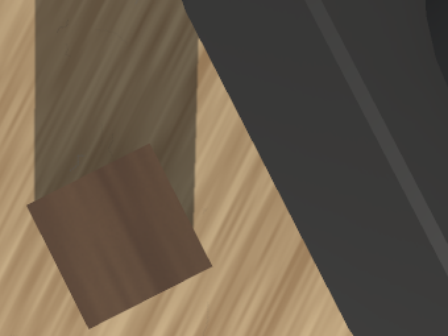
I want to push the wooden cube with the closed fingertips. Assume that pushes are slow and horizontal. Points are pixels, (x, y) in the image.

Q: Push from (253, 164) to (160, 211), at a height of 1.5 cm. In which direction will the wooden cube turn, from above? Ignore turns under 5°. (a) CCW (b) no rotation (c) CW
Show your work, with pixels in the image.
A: In the image, it goes mostly left.
The center of mass is at (116, 235).
The push's line passes through the center of mass.
Pushing left, through the center of mass, slides it with almost no turn.
Answer: b
